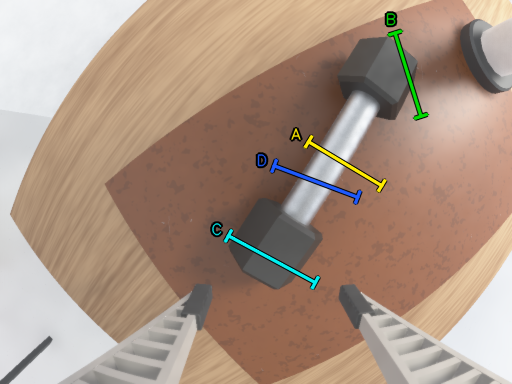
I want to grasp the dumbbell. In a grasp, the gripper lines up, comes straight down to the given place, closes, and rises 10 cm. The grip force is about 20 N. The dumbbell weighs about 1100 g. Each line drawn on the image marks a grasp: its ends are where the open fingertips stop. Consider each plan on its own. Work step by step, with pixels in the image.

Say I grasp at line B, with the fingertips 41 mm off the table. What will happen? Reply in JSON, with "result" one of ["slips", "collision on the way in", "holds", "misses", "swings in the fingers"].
Open fingertips: [395, 33] and [421, 116]
Way in: clear.
The fingers overlap it by 7 mm from their tips.
They meet a corner or a slope.
That's too steep for friction to hold.
Answer: {"result": "slips"}

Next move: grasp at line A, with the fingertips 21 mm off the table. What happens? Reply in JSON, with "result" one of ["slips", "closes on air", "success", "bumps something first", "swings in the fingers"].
Open fingertips: [308, 141] and [381, 185]
Way in: clear.
The fingers overlap it by 15 mm from their tips.
Width at the pads: 24 mm
Once gripped, the pads press on it head-on.
Weight: about 1100 g
Center of mass: [332, 156], 1 mm horizontally from the middle of where it's gripped
The pads can hold that.
Answer: {"result": "success"}
